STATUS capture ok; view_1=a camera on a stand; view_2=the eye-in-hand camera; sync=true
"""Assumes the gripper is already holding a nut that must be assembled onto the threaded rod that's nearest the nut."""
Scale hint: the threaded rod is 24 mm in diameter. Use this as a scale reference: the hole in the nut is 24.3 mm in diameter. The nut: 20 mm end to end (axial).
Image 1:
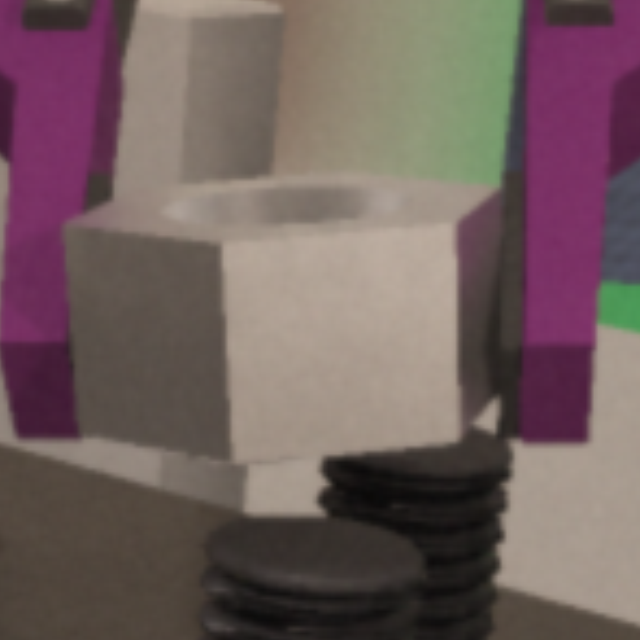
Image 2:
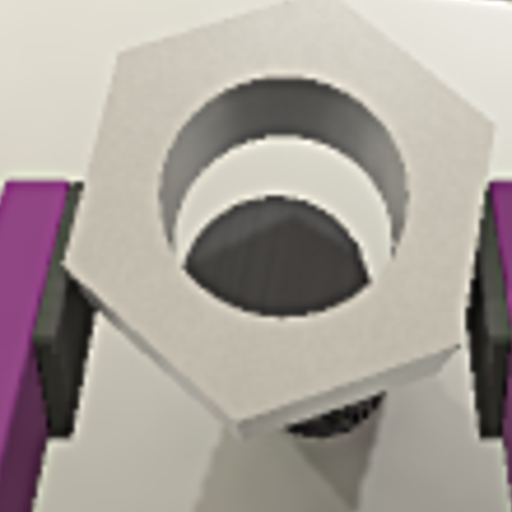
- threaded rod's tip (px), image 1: (315, 545)
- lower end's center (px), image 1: (294, 413)
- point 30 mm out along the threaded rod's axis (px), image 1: (343, 250)
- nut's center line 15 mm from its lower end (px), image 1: (288, 261)
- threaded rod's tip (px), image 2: (271, 286)
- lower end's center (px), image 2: (283, 241)
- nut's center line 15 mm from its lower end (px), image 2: (284, 207)
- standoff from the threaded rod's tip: 13.9 mm
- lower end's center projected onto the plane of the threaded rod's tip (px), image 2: (297, 269)
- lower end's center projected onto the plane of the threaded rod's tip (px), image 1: (282, 547)
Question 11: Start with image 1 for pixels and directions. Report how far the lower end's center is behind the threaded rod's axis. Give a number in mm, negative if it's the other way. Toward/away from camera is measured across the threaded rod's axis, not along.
-1.9
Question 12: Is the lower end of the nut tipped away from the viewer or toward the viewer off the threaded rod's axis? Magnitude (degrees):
1° toward
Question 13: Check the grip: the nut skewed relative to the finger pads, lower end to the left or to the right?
right
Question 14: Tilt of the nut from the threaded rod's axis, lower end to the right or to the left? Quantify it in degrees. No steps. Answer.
7° right
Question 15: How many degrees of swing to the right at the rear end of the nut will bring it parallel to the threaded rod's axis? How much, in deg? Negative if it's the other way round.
7
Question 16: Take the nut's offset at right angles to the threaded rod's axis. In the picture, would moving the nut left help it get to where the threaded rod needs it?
No
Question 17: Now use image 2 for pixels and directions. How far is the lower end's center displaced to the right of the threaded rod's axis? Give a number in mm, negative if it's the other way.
3.2
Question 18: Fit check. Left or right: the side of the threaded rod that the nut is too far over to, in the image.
Right
